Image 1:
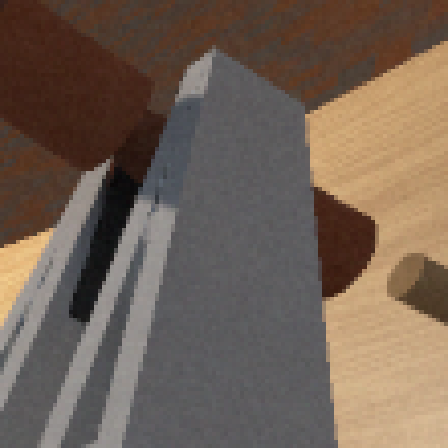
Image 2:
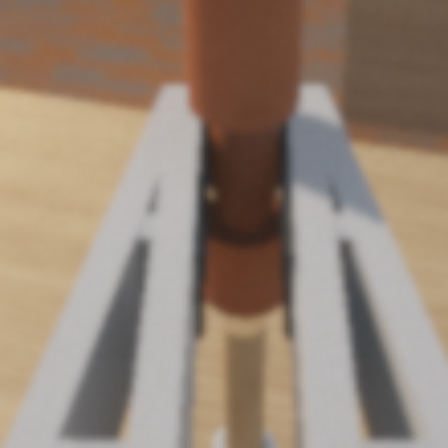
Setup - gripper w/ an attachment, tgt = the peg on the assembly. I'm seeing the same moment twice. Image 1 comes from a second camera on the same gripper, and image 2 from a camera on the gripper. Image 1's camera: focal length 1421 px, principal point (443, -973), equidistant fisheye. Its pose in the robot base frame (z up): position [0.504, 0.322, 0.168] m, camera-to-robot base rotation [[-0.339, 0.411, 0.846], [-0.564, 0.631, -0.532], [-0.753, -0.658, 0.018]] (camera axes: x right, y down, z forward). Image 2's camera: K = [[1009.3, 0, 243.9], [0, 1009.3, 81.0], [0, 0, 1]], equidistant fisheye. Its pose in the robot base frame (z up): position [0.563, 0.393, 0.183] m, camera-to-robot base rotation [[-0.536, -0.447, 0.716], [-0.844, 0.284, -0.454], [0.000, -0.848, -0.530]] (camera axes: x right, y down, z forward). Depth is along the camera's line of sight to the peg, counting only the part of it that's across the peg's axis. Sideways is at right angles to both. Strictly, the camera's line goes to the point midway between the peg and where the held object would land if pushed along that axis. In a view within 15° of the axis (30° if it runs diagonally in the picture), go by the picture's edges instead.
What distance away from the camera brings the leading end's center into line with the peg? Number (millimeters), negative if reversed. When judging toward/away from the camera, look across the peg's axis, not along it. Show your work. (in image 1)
Image 1: leading end at (344, 258), peg at (404, 274)
Image 2: leading end at (245, 289), peg at (243, 320)
Let g be the gap along the axis, d the offset away from image 1's camera, and s the offset downward in image 1
s ≈ 1.4 mm
In image 1 it looks 5.6 mm out along the axis: 0.88 g + 0.48 d = 5.6
In image 2 it looks 0.1 mm across the axis (right is positive): -0.68 d - 0.73 s = 0.1
Solving: g = 7.3 mm, d = -1.6 mm
=> 1.6
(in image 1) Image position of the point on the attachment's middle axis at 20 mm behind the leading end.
(168, 158)
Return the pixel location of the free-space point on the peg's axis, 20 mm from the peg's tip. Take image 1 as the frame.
(236, 181)
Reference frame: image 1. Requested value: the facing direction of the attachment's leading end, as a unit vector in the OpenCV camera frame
[0.76, 0.65, -0.02]
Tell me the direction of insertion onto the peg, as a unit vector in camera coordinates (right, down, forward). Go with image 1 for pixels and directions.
[0.75, 0.66, -0.02]
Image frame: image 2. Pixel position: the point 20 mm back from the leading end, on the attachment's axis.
(244, 148)
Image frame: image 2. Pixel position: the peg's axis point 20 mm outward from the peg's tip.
(243, 190)
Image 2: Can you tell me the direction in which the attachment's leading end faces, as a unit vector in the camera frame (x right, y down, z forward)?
[0.00, 0.85, 0.53]
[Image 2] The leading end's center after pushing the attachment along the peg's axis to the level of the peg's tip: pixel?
(244, 333)
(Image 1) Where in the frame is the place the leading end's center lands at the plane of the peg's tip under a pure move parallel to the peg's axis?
(404, 290)
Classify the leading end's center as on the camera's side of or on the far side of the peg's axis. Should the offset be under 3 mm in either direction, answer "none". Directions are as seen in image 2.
none
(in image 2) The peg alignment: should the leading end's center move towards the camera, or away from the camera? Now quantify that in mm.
2.2 mm away
